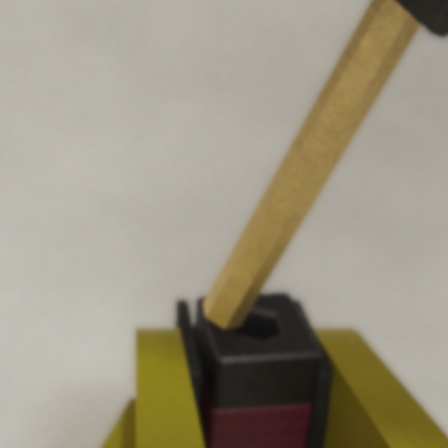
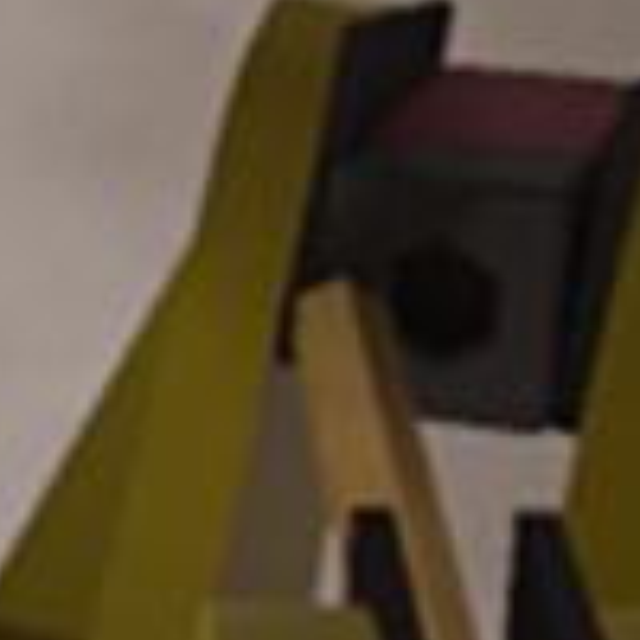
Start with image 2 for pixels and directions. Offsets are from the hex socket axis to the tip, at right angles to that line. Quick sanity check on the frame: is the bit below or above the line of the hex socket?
Below

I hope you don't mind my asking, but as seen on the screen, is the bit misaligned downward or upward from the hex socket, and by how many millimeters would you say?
Downward, 1 mm

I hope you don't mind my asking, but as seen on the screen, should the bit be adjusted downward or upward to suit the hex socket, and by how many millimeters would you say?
Upward, 1 mm

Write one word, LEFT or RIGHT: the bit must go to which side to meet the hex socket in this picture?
RIGHT

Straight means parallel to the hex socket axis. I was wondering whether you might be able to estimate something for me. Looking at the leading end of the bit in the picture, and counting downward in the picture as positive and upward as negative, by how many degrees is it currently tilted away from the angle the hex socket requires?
-6°

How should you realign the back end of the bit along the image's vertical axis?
Tilt it up

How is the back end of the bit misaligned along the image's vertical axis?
Tilted down

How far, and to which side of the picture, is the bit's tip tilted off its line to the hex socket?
19° to the left
